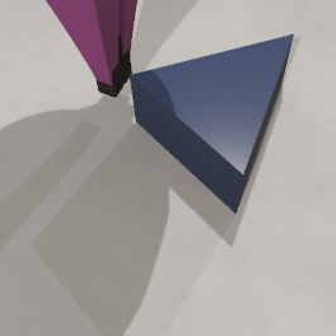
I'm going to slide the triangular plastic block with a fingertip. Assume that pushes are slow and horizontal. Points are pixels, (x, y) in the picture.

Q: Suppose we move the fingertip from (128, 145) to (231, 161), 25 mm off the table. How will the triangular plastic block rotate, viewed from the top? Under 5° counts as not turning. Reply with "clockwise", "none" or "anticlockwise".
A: anticlockwise
